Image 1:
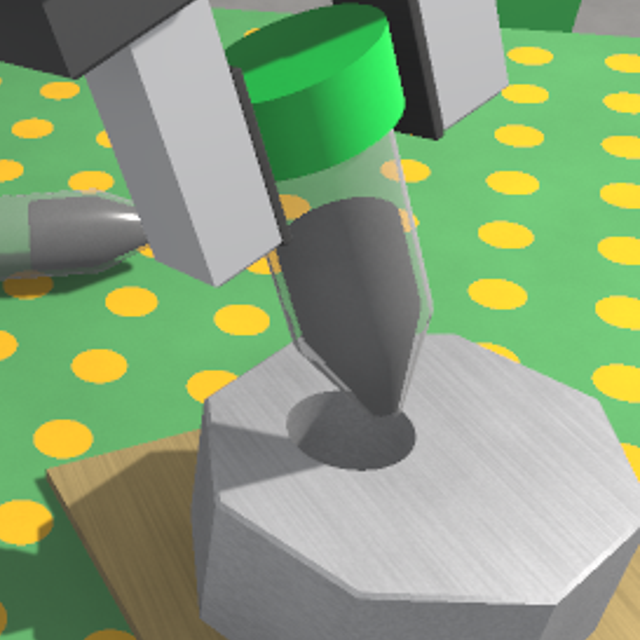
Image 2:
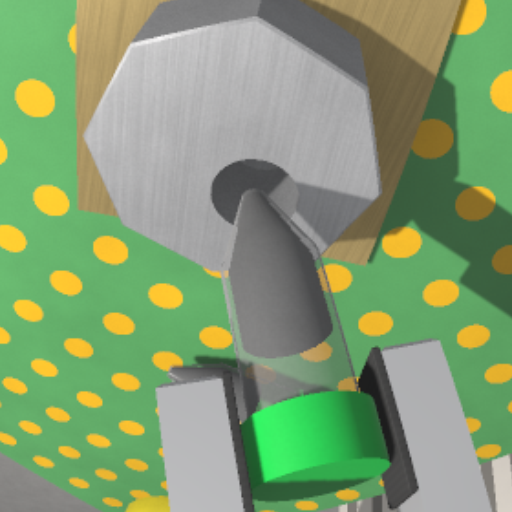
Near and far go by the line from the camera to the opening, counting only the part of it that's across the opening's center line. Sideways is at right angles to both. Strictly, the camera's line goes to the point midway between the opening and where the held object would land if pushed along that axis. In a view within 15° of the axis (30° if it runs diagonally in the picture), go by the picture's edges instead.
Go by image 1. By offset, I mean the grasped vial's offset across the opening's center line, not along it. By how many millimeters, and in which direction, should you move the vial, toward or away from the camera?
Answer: 5.4 mm away from the camera
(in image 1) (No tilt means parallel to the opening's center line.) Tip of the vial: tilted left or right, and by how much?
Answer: Right by 21°
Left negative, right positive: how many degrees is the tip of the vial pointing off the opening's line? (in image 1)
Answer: 21°
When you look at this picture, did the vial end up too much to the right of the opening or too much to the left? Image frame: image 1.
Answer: right
